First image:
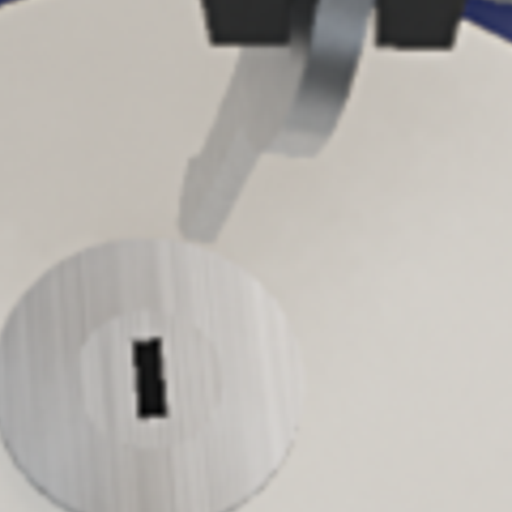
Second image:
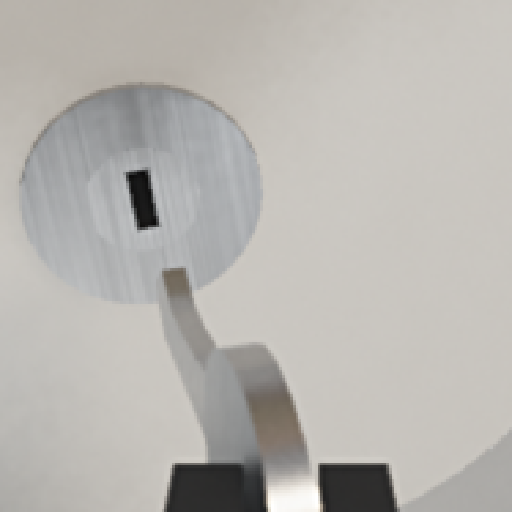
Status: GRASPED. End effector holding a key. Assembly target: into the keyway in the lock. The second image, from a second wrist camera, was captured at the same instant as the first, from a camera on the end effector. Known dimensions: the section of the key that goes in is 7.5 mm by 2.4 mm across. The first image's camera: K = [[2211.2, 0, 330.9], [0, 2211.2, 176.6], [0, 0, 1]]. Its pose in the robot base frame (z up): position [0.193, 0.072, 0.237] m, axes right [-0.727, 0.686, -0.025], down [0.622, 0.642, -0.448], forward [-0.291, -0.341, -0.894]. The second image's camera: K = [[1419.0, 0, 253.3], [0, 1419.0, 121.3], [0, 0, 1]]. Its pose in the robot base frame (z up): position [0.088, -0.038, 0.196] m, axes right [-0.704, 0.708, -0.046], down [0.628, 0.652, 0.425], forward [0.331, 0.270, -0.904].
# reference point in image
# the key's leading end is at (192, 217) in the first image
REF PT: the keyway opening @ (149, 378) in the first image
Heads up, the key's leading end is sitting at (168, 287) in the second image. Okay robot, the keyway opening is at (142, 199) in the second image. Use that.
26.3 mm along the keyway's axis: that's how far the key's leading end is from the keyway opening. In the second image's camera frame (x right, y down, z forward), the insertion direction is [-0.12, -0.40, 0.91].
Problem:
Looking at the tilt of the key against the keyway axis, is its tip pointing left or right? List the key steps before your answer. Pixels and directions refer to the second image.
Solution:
Tip at (168, 287)
30 mm back along its center line: (243, 461)
If it were straight, that would be at (193, 476)
The difference has a component of 51.9 px right
At about 12.44 px/mm, that's 51.9 / 12.44 = 4.2 mm
Its back end leans asin(4.2 / 30) = 8° that way, so its tip points left
Final answer: left
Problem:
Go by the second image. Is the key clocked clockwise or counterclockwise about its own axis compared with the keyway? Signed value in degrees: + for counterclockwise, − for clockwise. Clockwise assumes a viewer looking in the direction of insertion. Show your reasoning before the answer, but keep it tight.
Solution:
Across its tip, its midline runs from (156, 289) to (180, 286)
Matched to the keyway, that would run from (156, 290) to (180, 284)
So it's rolled about 8° clockwise
Final answer: -8
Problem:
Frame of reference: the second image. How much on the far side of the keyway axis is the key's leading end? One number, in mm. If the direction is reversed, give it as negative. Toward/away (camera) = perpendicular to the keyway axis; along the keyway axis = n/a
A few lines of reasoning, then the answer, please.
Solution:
The second image: tip at (168, 287), keyway at (142, 199)
The first image: tip at (192, 217), keyway at (149, 378)
Let g be the gap along the axis, d the offset away from the second image's camera, and s the offset to the right in the second image
s ≈ 1.6 mm
In the second image it looks 9.0 mm out along the axis: 0.45 g + 0.89 d - 0.01 s = 9.0
In the first image it looks 13.3 mm out along the axis: 0.39 g - 0.91 d + 0.16 s = 13.3
Solving: g = 26.2 mm, d = -3.1 mm
Final answer: -3.1
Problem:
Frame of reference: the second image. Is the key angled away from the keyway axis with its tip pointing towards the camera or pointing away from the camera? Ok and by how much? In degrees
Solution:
away, 1°
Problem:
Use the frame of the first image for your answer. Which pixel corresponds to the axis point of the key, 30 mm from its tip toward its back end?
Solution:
(289, 21)
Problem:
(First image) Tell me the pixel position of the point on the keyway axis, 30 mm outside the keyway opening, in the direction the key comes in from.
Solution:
(176, 232)
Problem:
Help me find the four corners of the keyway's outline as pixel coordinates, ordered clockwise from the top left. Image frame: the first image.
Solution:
(130, 339), (161, 337), (168, 418), (137, 420)
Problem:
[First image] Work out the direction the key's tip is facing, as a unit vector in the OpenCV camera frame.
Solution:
[-0.28, 0.47, 0.84]
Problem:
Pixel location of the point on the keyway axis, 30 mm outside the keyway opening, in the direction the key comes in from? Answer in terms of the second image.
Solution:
(157, 337)
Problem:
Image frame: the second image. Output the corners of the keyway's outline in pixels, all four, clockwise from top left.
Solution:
(124, 172), (148, 167), (160, 226), (137, 231)
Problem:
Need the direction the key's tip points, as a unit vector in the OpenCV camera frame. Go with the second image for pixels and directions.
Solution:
[-0.26, -0.36, 0.90]
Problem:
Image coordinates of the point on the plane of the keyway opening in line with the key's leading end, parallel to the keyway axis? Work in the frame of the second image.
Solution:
(153, 173)
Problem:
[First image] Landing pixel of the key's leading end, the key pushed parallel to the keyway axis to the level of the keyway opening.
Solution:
(167, 345)
